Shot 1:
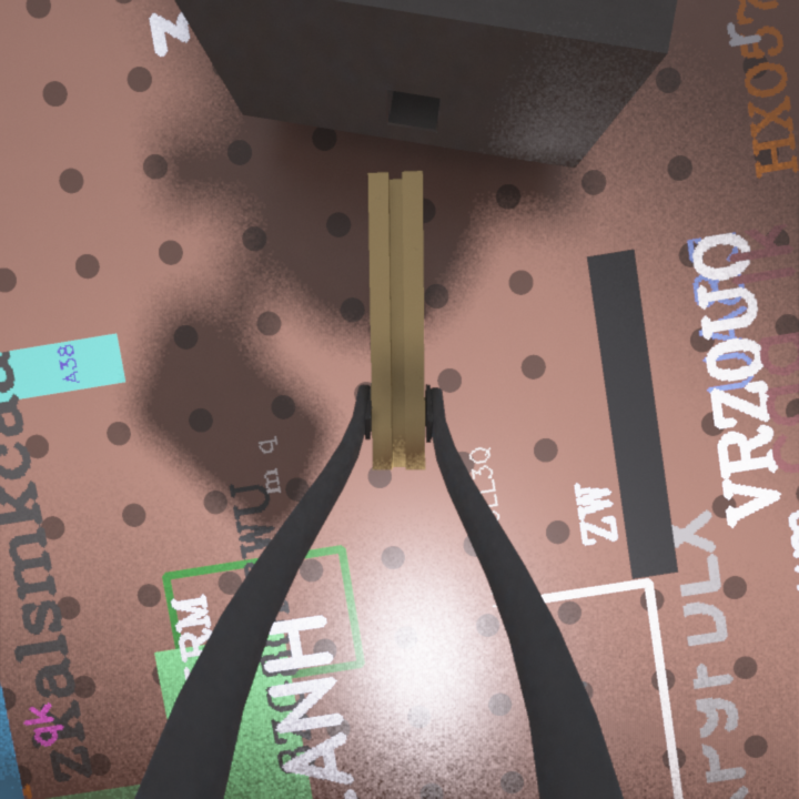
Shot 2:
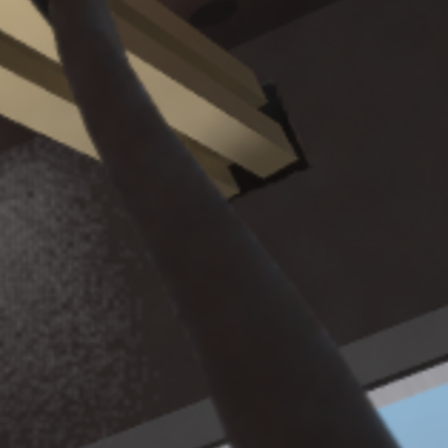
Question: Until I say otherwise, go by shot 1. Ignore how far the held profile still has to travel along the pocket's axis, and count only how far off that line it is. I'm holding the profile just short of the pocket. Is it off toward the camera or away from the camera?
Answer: It's off toward the camera.
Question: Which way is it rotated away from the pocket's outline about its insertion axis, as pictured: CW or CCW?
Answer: CCW
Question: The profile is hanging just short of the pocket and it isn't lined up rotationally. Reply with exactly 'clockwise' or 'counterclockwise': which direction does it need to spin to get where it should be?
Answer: clockwise
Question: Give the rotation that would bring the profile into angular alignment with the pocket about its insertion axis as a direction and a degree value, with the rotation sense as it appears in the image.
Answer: clockwise 3.0 deg
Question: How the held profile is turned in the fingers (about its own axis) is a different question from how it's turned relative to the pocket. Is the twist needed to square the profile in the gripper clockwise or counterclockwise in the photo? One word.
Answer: clockwise
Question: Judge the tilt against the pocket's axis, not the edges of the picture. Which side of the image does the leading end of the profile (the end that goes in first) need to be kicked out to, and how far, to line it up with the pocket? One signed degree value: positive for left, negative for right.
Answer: -9.7°
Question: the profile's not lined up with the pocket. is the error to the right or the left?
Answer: to the left
